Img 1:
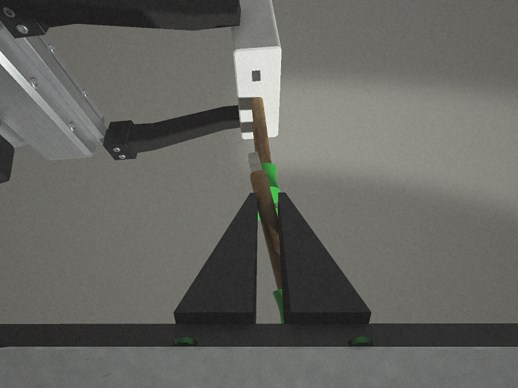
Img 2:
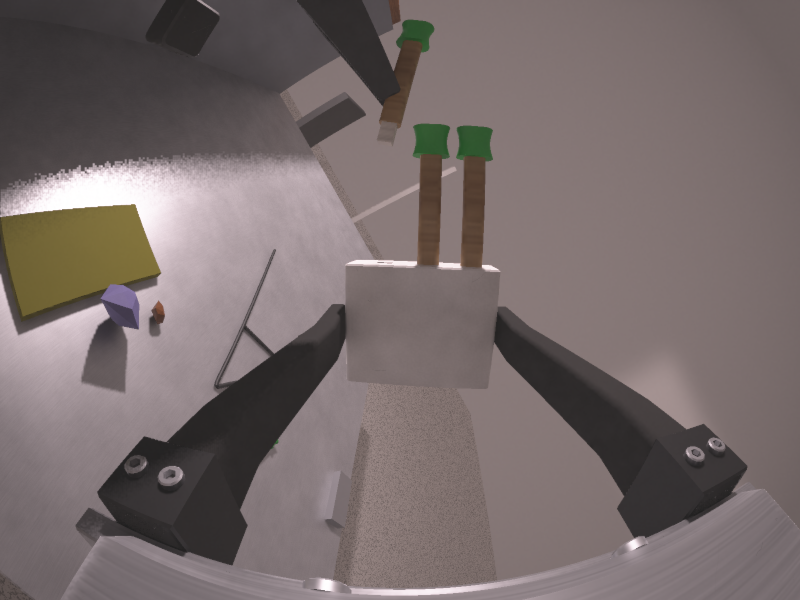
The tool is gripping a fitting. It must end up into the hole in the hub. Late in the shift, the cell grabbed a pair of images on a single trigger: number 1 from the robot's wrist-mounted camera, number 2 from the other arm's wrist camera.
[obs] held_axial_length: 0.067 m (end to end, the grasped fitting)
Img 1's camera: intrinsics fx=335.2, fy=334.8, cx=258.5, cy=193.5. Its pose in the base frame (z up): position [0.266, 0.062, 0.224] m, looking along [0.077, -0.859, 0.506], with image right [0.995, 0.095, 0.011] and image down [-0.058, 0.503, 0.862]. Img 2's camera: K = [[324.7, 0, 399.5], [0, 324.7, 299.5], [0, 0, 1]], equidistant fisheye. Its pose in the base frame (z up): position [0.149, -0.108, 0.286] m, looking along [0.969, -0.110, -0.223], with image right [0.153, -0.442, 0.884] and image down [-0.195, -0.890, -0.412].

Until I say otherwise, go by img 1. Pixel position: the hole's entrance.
[256, 76]
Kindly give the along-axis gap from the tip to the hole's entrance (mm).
48.8
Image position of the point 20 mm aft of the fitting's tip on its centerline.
[264, 200]
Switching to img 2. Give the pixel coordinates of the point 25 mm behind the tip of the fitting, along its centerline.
[398, 93]
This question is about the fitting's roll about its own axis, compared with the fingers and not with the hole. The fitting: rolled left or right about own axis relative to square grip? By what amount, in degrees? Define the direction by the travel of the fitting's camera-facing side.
2° left
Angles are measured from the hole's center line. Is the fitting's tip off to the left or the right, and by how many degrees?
The left, 11°
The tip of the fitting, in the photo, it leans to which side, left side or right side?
left
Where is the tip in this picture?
[384, 143]
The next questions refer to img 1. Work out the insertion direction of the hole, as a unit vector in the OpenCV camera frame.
[-0.09, -0.85, 0.52]
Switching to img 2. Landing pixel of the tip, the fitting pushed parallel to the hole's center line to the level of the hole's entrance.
[381, 263]
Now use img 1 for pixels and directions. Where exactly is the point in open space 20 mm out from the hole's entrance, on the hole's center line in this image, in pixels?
[259, 105]
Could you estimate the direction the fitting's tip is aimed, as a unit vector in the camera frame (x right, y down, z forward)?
[-0.23, -0.91, 0.35]
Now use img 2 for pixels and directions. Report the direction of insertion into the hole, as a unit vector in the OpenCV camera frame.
[-0.03, 0.98, 0.20]
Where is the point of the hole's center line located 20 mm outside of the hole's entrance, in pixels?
[386, 214]
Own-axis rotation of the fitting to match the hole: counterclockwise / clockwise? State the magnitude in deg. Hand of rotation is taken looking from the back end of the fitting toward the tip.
1° counterclockwise
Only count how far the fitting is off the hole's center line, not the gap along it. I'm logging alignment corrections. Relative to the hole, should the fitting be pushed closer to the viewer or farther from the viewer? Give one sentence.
It should be pushed farther from the viewer.
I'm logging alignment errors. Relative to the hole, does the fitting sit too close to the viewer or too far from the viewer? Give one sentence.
It sits too close to the viewer.
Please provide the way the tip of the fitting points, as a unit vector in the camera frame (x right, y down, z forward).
[-0.22, 0.97, 0.08]
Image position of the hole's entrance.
[384, 262]
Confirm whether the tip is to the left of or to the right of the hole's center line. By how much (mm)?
1.4 mm left
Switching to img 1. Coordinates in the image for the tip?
[252, 155]
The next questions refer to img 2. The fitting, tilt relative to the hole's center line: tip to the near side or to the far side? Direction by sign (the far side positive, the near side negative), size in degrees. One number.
-7
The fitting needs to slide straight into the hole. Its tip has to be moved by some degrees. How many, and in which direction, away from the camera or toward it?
7 degrees, away from the camera.
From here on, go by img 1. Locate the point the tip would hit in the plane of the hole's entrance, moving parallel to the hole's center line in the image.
[244, 75]
